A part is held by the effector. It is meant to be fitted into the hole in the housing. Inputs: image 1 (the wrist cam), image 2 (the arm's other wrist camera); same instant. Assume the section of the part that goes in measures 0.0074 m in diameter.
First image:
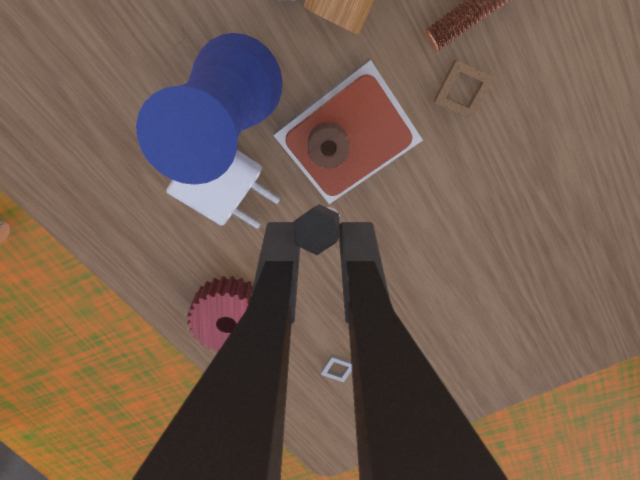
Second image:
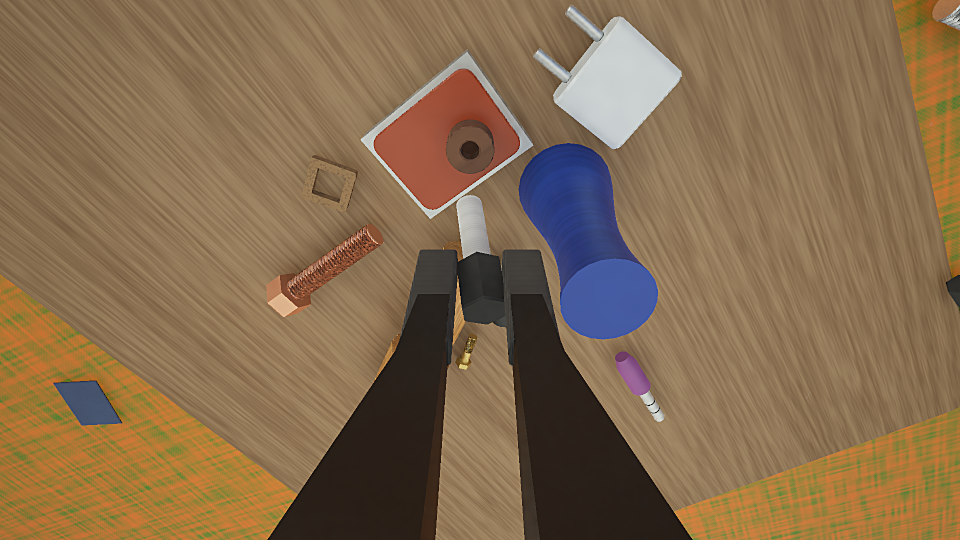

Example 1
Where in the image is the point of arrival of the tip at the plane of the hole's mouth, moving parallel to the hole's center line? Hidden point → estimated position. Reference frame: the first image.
[326, 157]

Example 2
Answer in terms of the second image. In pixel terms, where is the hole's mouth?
[470, 150]

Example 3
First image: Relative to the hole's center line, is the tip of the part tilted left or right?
Right

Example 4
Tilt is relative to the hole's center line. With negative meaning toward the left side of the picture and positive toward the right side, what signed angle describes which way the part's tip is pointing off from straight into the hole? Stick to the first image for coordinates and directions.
+6°

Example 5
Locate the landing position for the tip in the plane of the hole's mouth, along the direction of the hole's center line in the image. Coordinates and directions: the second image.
[472, 140]

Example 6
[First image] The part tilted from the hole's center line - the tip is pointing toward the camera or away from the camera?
Away

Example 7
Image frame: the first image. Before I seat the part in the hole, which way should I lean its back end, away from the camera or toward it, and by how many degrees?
Away from the camera, by 21 degrees.

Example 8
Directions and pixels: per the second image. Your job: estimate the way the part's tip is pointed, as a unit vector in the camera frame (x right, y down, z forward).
[-0.12, -0.78, 0.62]

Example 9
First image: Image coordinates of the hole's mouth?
[328, 148]

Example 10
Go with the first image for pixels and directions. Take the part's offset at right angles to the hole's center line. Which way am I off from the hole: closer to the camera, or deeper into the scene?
Deeper into the scene.

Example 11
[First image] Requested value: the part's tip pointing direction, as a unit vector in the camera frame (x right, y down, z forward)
[0.12, -0.15, 0.98]

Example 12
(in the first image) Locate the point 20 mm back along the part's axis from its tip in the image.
[322, 224]

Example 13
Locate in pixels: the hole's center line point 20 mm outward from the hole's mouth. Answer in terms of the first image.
[329, 163]

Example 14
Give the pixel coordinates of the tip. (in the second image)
[469, 204]

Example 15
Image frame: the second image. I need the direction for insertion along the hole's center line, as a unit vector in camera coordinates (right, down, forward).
[0.00, -0.51, 0.86]

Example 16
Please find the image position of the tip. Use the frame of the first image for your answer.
[329, 217]

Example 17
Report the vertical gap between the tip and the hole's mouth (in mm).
64 mm

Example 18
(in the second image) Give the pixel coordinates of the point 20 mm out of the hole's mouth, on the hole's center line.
[469, 167]
